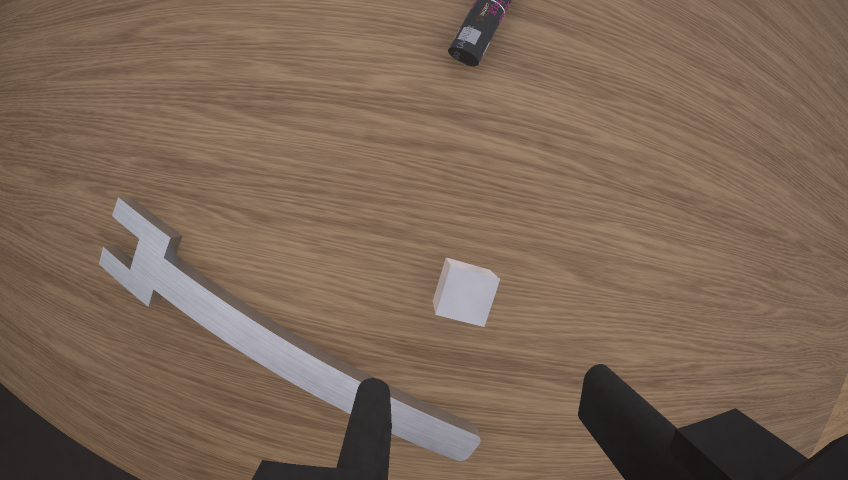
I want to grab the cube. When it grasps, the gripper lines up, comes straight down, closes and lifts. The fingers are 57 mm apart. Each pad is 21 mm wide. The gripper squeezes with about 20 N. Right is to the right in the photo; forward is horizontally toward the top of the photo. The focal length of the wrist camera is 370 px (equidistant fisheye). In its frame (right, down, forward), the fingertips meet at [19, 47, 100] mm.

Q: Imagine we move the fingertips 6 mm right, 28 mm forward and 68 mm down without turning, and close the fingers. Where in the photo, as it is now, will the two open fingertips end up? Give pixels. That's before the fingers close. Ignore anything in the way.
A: [412, 268] and [535, 266]

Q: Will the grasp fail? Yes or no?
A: No
